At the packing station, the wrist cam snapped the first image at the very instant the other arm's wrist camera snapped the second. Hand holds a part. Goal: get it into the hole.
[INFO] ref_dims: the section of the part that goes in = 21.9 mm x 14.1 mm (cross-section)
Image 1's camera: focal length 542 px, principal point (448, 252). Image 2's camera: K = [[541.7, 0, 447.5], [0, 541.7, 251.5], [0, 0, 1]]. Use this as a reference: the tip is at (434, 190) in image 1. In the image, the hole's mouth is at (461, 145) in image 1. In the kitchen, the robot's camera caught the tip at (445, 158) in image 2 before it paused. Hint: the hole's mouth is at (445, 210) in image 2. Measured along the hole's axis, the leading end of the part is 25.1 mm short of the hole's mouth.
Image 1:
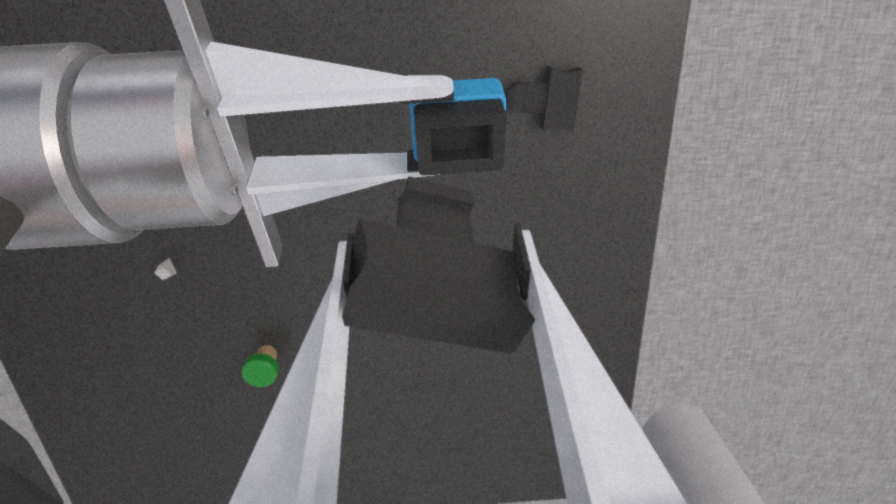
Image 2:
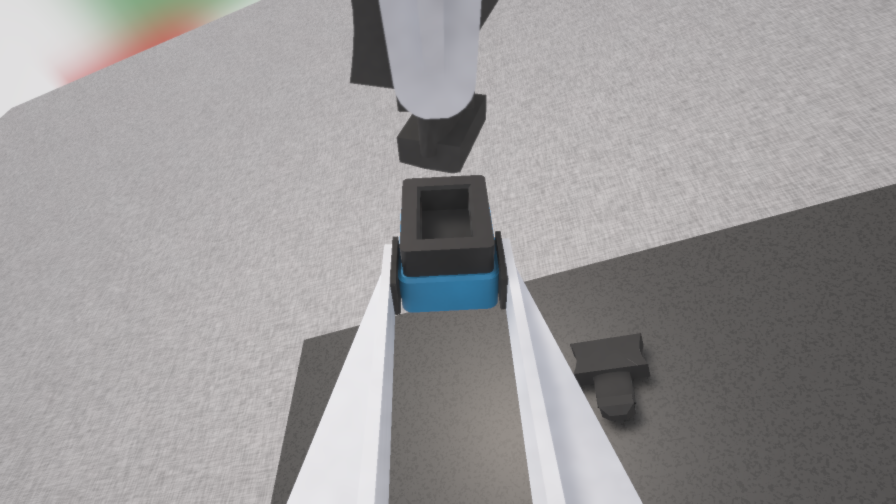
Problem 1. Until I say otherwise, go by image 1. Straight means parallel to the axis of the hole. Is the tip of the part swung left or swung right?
It's swung right.

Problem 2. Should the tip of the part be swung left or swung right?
It should be swung left.

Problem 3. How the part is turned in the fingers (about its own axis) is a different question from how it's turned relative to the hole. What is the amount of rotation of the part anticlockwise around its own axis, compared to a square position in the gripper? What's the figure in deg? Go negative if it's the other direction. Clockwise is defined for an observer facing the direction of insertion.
-20

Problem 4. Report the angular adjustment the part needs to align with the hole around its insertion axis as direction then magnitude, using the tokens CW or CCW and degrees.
CCW 20

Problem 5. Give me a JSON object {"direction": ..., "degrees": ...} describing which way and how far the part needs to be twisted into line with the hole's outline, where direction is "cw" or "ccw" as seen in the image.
{"direction": "ccw", "degrees": 20}
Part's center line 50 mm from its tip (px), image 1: (437, 303)
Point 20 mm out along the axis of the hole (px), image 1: (466, 177)
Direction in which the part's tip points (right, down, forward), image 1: [-0.04, -0.70, 0.71]
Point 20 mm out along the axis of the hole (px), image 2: (442, 150)
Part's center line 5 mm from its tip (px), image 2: (444, 140)
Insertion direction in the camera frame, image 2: [0.04, 0.73, 0.68]
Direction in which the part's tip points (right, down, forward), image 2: [0.03, 0.70, 0.71]
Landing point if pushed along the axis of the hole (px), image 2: (449, 236)
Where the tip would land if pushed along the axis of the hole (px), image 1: (430, 148)
